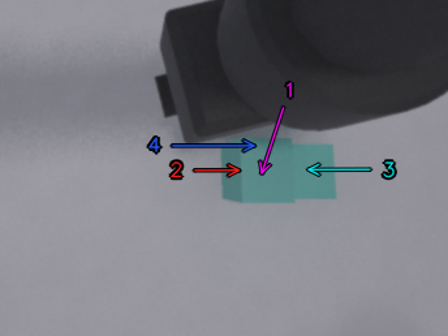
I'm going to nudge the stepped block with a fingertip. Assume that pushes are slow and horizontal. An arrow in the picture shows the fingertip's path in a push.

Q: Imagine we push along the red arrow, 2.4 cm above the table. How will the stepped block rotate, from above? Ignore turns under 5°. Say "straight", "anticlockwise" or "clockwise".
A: straight
